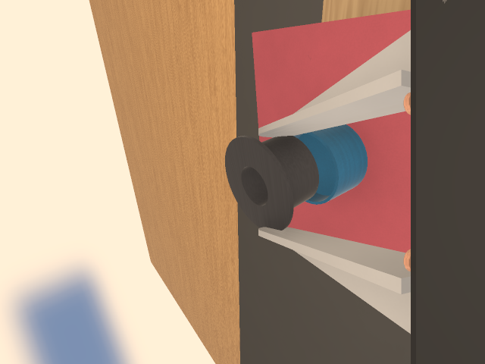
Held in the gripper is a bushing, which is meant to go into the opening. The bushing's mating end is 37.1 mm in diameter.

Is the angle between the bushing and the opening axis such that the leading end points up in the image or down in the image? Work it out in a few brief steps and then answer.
Leading end at (291, 167)
20 mm back along its center line: (262, 182)
If it were straight, that would be at (262, 179)
The difference has a component of 2.1 px down in the image
At about 2.02 px/mm, that's 2.1 / 2.02 = 1.0 mm
Its back end leans asin(1.0 / 20) = 3° that way, so its leading end points up in the image
Answer: Up
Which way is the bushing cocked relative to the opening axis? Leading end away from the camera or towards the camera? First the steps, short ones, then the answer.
Leading end at (291, 167)
20 mm back along its center line: (262, 182)
If it were straight, that would be at (262, 179)
The difference has a component of 0.8 px away from the camera
At about 1.13 px/mm, that's 0.8 / 1.13 = 0.7 mm
Its back end leans asin(0.7 / 20) = 2° that way, so its leading end points towards the camera
Answer: Towards
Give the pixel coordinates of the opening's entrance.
(306, 168)
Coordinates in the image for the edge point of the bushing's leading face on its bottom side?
(306, 199)
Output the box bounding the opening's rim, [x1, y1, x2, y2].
[282, 133, 335, 201]
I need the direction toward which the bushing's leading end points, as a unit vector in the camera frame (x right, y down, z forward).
[0.80, -0.37, 0.47]
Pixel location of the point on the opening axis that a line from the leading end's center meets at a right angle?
(294, 173)
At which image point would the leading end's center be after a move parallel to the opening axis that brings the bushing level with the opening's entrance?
(304, 162)
